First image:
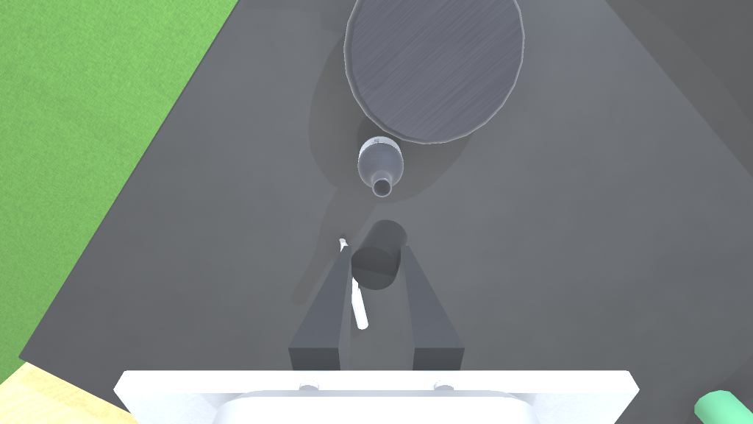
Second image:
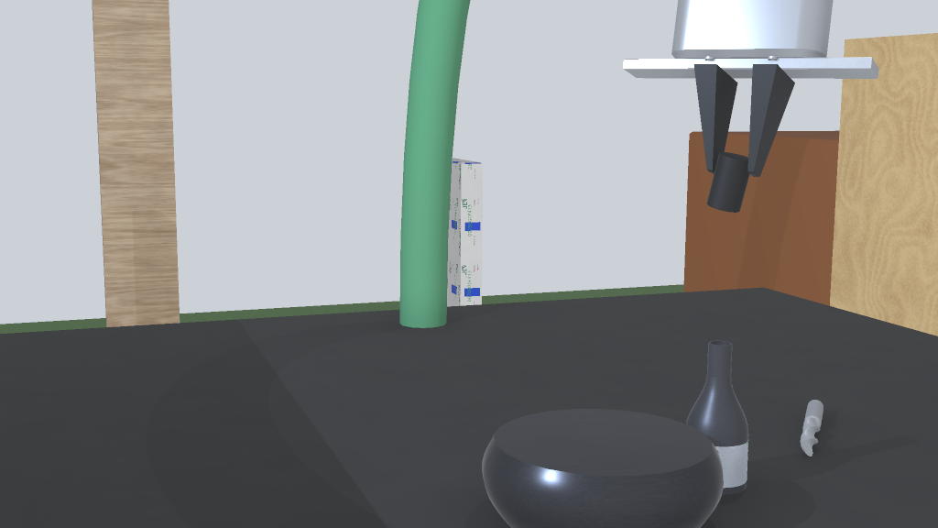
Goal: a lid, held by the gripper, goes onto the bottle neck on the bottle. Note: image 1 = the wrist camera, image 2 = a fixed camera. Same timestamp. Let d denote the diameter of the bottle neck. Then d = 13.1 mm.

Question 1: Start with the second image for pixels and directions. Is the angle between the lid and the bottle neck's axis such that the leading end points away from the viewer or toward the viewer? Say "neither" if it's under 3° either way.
away

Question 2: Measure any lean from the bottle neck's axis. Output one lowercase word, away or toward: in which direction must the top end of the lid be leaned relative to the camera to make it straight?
away

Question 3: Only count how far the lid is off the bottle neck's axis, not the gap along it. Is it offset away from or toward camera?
Toward

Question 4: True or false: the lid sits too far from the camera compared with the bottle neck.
False

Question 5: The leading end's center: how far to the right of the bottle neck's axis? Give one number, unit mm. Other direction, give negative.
-1.4

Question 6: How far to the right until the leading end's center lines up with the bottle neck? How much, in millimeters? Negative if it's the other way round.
1.4

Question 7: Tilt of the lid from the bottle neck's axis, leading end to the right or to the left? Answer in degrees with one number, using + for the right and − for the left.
-12

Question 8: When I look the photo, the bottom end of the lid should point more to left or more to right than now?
right

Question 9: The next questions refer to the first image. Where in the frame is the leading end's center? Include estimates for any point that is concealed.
x=387, y=238

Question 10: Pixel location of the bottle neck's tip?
x=382, y=187

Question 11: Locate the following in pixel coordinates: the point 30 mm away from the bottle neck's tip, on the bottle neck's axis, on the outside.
x=383, y=205

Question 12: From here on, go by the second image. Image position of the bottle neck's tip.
x=720, y=343

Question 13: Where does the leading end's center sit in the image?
x=723, y=207

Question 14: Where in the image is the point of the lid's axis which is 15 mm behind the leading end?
x=730, y=180

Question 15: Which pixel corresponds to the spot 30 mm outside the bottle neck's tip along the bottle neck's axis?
x=722, y=289

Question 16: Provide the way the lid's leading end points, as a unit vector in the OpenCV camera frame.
[-0.18, 0.94, 0.29]

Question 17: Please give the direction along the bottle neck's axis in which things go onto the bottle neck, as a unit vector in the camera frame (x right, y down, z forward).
[-0.01, 0.99, 0.15]

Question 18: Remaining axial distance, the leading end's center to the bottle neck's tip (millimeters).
75.3 mm

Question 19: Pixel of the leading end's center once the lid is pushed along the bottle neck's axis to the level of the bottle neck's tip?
x=717, y=343

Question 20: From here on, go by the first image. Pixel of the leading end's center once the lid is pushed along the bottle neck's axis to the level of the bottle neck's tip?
x=383, y=185

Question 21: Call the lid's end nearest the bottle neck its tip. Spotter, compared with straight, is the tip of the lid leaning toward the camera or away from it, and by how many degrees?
Away from the camera, 3°

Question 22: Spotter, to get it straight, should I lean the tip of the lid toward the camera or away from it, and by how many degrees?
Toward the camera, 3°

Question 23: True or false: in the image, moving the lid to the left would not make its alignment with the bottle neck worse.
True

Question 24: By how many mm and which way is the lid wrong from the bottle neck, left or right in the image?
1.0 mm right
